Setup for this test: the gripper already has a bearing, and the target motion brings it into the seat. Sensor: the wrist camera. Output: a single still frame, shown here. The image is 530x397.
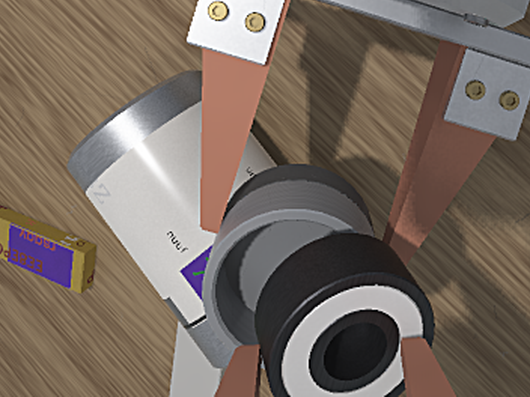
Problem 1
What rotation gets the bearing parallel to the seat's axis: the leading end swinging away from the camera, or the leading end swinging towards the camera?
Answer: Away
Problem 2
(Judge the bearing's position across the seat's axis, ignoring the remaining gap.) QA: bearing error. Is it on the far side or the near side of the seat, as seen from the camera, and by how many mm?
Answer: Near side, 1.0 mm
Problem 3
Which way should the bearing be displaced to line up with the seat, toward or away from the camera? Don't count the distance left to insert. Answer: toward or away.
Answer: away
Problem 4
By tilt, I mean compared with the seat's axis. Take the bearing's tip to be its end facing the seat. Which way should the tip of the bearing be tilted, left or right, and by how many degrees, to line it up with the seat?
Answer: Right, 16.1 degrees
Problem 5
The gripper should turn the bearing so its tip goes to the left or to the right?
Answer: So the tip goes to the right.
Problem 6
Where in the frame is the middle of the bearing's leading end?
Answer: [333, 304]
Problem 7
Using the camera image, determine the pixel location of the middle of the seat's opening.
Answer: [293, 294]
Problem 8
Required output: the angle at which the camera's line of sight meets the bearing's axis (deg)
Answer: 44.1°
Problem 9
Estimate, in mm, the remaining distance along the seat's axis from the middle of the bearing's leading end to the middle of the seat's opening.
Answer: 4.9 mm
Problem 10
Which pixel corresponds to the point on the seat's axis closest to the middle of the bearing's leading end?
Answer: [293, 309]
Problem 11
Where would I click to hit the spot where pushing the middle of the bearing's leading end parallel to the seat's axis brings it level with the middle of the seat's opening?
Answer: [332, 289]
